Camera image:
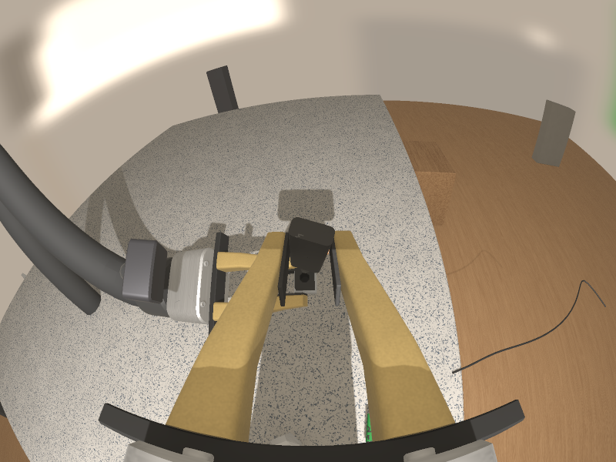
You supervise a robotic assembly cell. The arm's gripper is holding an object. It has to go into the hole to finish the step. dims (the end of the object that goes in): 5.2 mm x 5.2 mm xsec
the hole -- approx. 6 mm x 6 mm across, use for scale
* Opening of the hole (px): [304, 277]
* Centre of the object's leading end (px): [305, 268]
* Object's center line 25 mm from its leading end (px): [307, 256]
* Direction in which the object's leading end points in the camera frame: [-0.05, 0.36, 0.93]
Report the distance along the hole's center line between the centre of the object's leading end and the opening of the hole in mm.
Can't tell exactly when looking along the axis: about 15 to 32 mm. A look from the side would settle it.
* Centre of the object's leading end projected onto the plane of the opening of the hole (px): [306, 276]
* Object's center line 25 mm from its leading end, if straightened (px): [303, 256]
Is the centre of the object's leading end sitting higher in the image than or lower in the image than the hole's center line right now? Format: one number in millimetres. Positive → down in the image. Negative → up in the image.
-0.9
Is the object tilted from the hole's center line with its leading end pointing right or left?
Left
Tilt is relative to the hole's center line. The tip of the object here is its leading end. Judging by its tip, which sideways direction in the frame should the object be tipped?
Right
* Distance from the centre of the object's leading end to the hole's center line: 1.5 mm
